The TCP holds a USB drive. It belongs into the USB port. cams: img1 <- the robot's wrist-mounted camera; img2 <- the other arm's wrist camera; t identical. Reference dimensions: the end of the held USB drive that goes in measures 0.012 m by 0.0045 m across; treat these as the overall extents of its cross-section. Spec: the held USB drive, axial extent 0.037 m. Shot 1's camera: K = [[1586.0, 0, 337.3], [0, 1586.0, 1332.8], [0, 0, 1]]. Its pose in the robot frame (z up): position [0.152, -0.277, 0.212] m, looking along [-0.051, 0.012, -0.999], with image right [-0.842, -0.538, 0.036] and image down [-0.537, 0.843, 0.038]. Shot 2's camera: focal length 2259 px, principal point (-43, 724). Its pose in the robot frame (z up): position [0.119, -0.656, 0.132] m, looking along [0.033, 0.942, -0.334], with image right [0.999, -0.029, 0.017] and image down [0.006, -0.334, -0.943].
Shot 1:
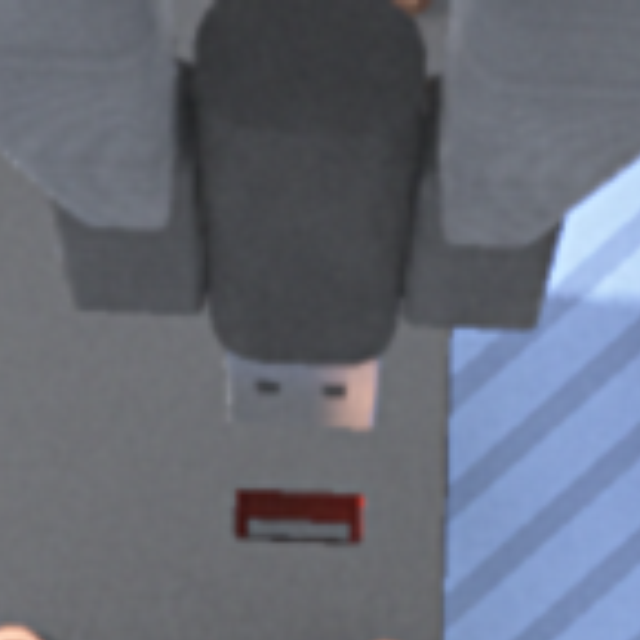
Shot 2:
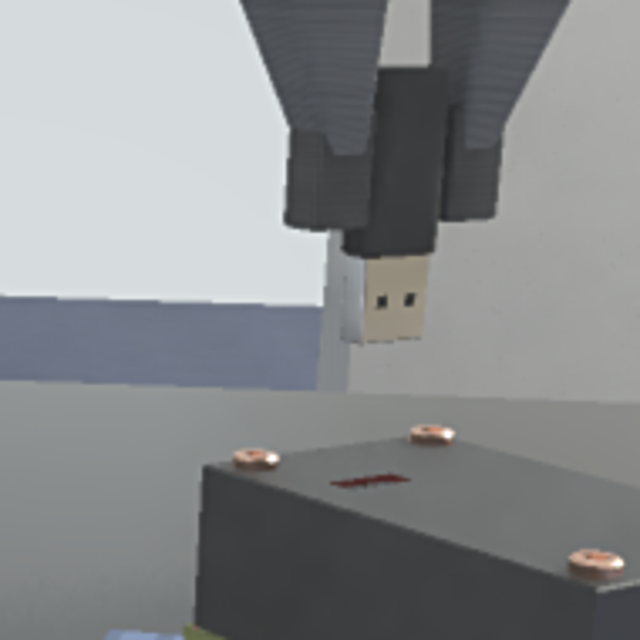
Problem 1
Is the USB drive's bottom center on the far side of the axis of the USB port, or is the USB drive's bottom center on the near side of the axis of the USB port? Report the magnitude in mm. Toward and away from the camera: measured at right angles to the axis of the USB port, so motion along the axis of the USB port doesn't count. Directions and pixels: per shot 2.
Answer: 0.0 mm

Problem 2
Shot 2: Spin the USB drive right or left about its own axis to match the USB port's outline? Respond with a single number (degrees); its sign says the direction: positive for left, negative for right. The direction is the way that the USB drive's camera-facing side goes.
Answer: 0.0

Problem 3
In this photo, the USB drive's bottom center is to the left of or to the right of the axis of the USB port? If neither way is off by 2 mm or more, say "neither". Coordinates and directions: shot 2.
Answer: neither

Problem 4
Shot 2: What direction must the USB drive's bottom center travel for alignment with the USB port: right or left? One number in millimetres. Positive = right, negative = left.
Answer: 0.0
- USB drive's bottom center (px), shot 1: (301, 399)
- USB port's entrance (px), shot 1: (298, 516)
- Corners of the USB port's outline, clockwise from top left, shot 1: (234, 487), (363, 493), (362, 544), (233, 539)
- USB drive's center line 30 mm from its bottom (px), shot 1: (308, 143)
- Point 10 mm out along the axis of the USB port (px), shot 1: (300, 463)
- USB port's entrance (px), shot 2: (370, 481)
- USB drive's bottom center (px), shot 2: (381, 339)
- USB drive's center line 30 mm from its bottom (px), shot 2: (398, 119)
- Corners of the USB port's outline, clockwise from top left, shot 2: (326, 483), (390, 473), (414, 480), (349, 490)
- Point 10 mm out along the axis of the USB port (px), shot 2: (376, 413)
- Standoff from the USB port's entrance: 20.5 mm
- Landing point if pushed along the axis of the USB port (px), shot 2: (370, 481)
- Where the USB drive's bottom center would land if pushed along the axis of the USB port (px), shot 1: (298, 517)
